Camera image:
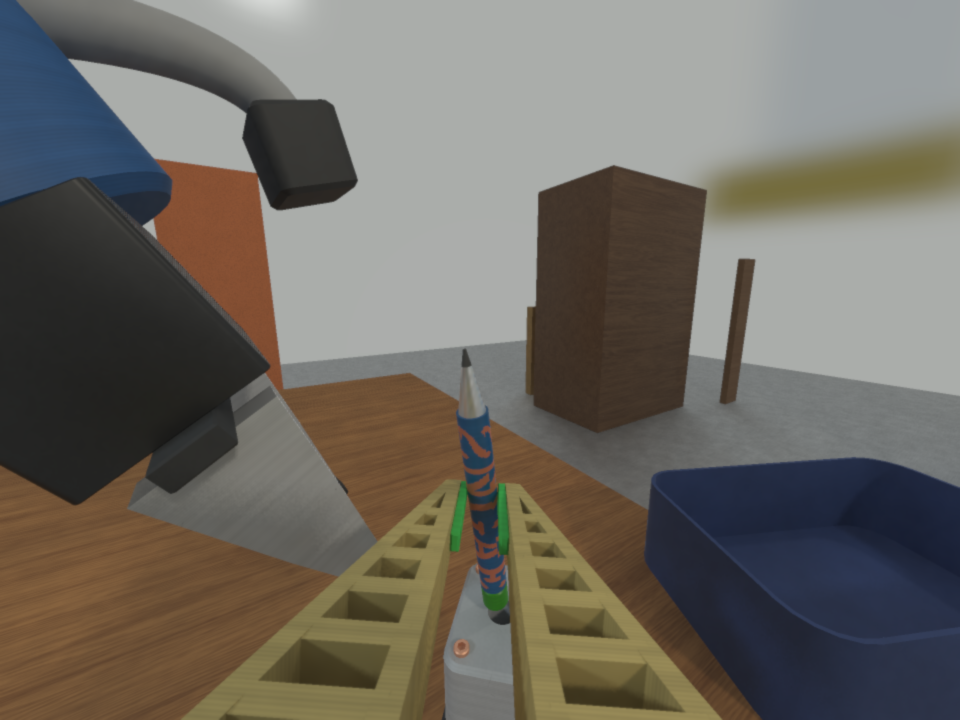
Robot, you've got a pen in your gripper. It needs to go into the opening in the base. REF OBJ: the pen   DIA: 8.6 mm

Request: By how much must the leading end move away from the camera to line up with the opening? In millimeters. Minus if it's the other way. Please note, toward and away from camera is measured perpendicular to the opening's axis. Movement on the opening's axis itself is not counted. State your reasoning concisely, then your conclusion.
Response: Leading end at (495, 599), opening at (502, 611)
Gap along the axis ≈ 3.4 mm
Pushed straight in, it lands at (495, 608)
Its miss has a component of 2.8 px further from the camera
Scale that way ≈ 2.65 px/mm
Offset = 2.8 / 2.65 = 1.1 mm
Answer: -1.1
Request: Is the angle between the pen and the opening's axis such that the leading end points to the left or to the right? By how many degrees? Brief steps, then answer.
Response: Leading end at (495, 599)
50 mm back along its center line: (481, 481)
If it were straight, that would be at (496, 463)
The difference has a component of 14.2 px to the left
At about 3.35 px/mm, that's 14.2 / 3.35 = 4.2 mm
Its upper end leans asin(4.2 / 50) = 5° that way, so its leading end points to the right
Answer: Right, 5 degrees
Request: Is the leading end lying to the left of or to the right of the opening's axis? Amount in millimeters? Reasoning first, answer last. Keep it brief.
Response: Leading end at (495, 599), opening at (502, 611)
Gap along the axis ≈ 3.4 mm
Pushed straight in, it lands at (495, 608)
Its miss has a component of 6.3 px to the left
Scale that way ≈ 2.96 px/mm
Offset = 6.3 / 2.96 = 2.1 mm
Answer: Left, 2.1 mm
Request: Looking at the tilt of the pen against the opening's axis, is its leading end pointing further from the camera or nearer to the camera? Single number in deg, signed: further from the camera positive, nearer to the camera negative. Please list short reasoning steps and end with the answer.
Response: Leading end at (495, 599)
50 mm back along its center line: (481, 481)
If it were straight, that would be at (496, 463)
The difference has a component of 15.0 px nearer to the camera
At about 1.72 px/mm, that's 15.0 / 1.72 = 8.7 mm
Its upper end leans asin(8.7 / 50) = 10° that way, so its leading end points further from the camera
Answer: +10
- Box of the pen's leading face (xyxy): [486, 590, 505, 609]
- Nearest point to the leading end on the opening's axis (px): (502, 602)
